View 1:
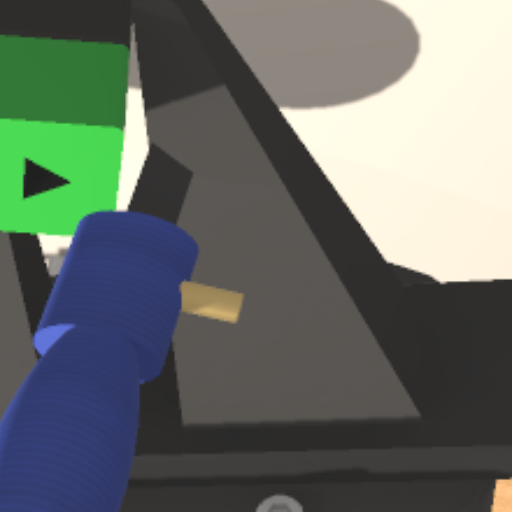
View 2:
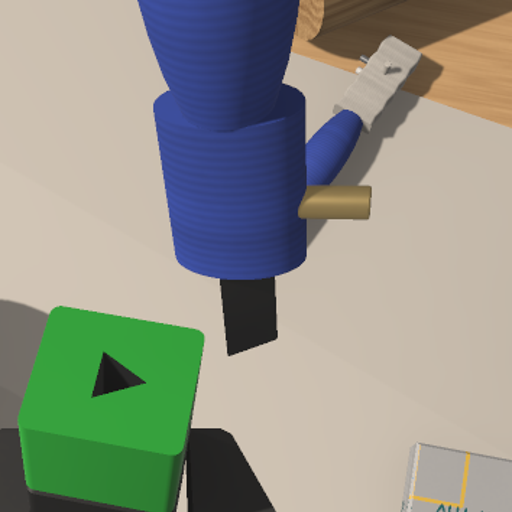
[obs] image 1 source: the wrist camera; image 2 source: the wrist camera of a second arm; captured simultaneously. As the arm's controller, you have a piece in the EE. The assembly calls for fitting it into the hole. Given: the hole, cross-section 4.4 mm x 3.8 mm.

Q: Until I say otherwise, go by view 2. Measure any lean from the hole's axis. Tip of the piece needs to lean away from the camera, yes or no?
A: Yes

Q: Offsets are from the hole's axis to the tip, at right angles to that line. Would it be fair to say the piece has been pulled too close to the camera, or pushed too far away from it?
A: pushed

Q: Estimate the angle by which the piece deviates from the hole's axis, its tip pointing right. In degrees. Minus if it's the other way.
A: 11

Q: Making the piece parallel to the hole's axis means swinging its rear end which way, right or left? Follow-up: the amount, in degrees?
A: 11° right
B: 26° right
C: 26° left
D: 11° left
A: A

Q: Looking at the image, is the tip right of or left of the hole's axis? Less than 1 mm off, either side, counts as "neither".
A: right

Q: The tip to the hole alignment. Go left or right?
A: left

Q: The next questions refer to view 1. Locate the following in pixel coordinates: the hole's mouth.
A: (39, 180)

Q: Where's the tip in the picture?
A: (163, 165)

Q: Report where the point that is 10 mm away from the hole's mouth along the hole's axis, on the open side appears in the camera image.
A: (29, 272)

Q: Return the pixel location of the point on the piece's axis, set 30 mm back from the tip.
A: (62, 454)

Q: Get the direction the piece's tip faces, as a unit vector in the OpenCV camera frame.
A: [0.29, -0.76, 0.58]

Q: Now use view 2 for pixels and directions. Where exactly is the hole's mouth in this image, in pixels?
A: (113, 377)

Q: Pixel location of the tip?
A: (246, 338)

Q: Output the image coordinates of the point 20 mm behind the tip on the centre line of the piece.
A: (228, 112)

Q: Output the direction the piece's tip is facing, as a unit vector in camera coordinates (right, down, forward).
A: [0.16, 0.59, 0.79]

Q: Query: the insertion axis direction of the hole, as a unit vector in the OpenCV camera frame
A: [-0.01, 0.52, 0.85]

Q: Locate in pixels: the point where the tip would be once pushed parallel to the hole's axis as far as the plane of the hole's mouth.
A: (243, 353)

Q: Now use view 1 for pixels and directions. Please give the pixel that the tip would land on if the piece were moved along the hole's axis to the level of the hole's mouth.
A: (164, 147)

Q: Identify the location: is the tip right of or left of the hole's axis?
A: right

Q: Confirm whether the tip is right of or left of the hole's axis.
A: right
